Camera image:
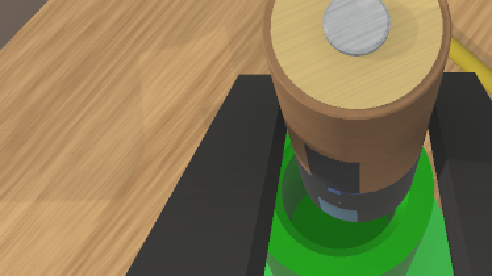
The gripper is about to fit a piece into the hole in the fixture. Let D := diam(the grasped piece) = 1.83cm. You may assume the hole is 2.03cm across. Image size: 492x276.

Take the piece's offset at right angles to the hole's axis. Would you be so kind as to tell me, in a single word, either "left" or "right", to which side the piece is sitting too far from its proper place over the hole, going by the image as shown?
right
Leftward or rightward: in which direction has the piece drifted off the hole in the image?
Rightward
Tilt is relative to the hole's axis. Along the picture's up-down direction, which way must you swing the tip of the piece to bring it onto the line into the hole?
Downward
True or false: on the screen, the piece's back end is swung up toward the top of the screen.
False
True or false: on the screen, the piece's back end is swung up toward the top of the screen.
False
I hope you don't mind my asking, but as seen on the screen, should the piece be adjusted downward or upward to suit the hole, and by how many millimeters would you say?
Downward, 1 mm
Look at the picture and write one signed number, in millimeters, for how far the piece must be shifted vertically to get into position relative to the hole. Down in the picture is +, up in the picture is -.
+1 mm
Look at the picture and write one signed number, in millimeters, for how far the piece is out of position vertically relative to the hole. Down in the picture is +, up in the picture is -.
-1 mm
